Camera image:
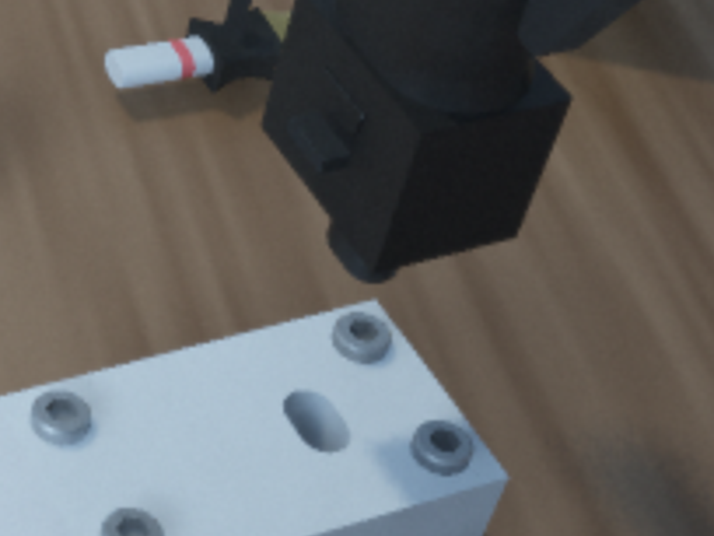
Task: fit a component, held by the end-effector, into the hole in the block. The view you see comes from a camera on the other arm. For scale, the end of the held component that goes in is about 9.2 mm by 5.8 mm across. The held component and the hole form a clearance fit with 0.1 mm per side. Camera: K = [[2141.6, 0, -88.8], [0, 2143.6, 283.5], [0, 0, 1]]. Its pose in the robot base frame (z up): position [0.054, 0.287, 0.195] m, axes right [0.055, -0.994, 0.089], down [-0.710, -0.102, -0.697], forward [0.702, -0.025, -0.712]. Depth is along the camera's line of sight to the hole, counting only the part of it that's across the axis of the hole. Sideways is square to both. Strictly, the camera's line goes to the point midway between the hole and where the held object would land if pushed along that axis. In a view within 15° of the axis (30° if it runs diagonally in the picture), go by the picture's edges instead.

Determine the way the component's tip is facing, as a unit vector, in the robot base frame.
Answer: [0.00, 0.00, -1.00]
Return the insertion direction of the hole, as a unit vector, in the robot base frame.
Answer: [0.00, 0.00, -1.00]
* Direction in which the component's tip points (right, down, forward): [-0.09, 0.70, 0.71]
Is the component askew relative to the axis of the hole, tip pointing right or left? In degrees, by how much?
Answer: 0 deg
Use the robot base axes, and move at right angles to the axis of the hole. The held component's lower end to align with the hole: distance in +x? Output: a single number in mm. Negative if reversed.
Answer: -2.3
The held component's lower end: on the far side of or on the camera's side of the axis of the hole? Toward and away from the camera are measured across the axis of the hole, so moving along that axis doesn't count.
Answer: Far side
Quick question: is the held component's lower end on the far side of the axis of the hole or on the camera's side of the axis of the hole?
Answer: Far side
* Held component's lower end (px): [361, 254]
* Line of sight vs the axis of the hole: 44 deg
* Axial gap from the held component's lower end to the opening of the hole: 23.9 mm
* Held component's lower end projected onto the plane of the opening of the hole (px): [310, 405]
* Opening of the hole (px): [316, 421]
